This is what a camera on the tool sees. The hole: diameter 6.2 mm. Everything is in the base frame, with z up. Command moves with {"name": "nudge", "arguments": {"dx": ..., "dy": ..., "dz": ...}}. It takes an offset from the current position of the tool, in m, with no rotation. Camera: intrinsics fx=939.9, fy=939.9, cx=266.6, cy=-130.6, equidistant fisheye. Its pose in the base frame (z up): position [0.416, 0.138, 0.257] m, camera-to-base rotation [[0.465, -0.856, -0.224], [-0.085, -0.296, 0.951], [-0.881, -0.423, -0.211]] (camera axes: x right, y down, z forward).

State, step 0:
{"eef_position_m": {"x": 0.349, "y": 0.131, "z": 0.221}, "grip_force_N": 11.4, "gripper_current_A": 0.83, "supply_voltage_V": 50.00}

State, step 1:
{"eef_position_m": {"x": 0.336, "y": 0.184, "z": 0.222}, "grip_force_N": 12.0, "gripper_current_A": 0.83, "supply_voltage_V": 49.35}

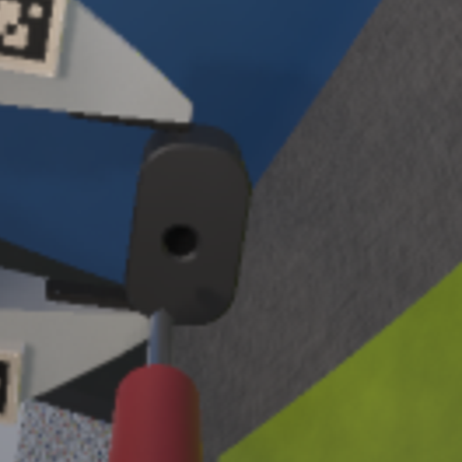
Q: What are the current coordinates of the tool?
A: {"x": 0.336, "y": 0.184, "z": 0.222}
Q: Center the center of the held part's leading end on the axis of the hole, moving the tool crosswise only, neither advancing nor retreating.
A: {"name": "nudge", "arguments": {"dx": 0.005, "dy": 0.002, "dz": -0.001}}
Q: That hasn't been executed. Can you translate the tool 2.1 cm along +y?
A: {"name": "nudge", "arguments": {"dx": 0.000, "dy": 0.021, "dz": 0.000}}
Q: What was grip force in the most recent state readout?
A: 12.0 N
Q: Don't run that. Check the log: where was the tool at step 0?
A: {"x": 0.349, "y": 0.131, "z": 0.221}
